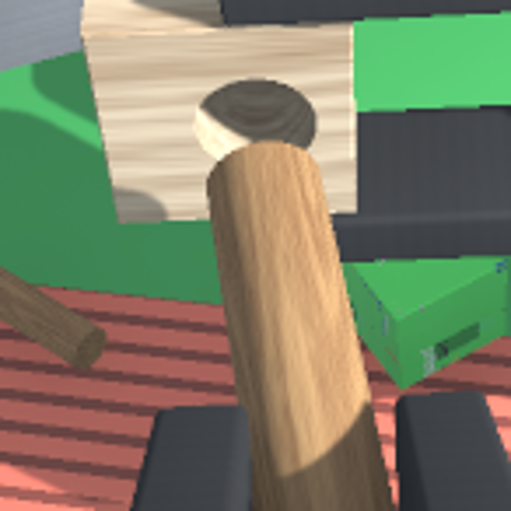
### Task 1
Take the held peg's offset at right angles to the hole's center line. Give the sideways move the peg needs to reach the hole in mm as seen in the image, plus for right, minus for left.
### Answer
-0.8 mm
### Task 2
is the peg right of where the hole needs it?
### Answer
yes
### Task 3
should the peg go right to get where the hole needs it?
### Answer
no
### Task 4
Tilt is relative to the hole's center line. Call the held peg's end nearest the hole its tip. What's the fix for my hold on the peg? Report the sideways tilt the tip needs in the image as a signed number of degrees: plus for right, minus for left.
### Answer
7°
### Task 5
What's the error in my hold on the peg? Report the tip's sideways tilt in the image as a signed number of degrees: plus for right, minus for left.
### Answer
-7°
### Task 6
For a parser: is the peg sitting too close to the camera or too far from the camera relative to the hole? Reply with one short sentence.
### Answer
It is too close to the camera.
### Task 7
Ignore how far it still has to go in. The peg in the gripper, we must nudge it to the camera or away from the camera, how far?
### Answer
Away from the camera, 1.9 mm.
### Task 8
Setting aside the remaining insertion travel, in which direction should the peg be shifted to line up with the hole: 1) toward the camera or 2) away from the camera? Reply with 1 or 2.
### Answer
2
